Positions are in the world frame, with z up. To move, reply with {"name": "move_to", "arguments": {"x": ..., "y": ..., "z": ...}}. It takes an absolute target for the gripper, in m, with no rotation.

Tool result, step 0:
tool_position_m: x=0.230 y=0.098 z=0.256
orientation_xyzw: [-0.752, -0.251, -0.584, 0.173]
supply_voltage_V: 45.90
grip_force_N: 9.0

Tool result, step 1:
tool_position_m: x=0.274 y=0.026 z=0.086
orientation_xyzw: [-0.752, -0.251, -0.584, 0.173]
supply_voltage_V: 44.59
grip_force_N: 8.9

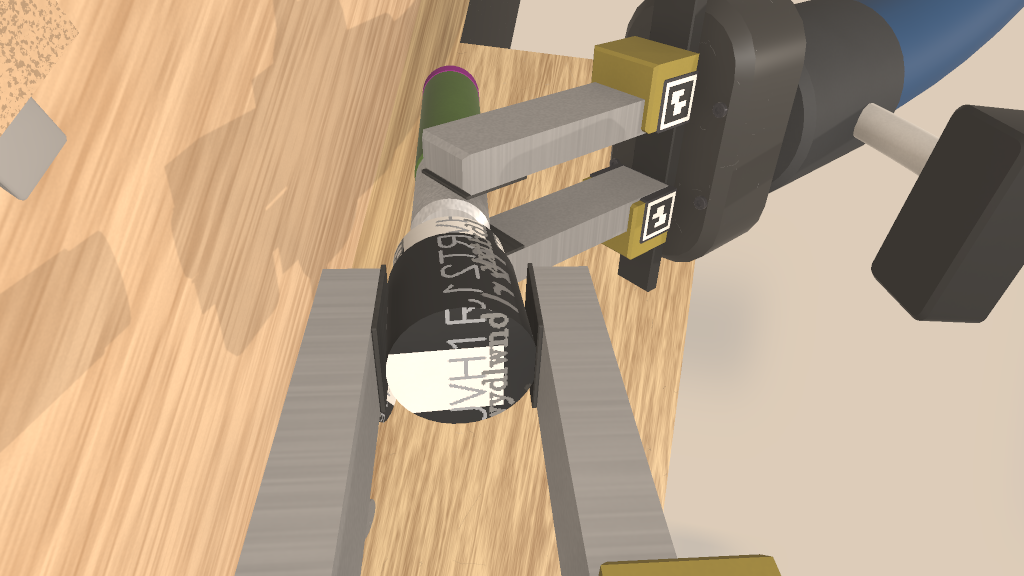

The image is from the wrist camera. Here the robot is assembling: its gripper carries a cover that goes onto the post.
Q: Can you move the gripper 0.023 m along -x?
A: {"name": "move_to", "arguments": {"x": 0.251, "y": 0.026, "z": 0.086}}

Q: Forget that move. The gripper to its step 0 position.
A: {"name": "move_to", "arguments": {"x": 0.230, "y": 0.098, "z": 0.256}}
